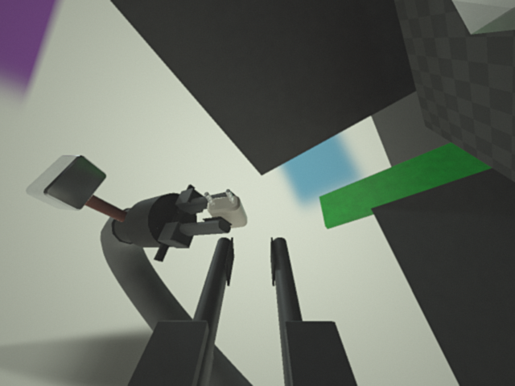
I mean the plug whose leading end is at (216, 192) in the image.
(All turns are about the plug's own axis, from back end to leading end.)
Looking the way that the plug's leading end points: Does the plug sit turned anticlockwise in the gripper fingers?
No
